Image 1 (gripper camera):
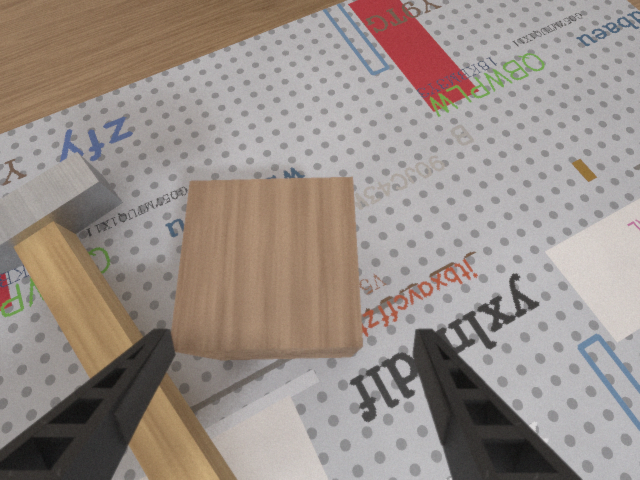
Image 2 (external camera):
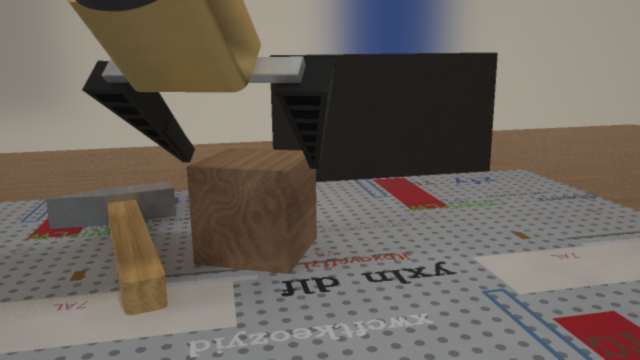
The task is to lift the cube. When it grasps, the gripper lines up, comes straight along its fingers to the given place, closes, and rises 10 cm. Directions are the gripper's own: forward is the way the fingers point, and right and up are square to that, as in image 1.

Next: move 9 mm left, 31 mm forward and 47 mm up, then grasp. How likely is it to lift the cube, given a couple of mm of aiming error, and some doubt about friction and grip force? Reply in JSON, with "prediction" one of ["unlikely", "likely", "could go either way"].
{"prediction": "unlikely"}

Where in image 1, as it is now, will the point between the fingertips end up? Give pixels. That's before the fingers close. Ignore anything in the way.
(266, 167)
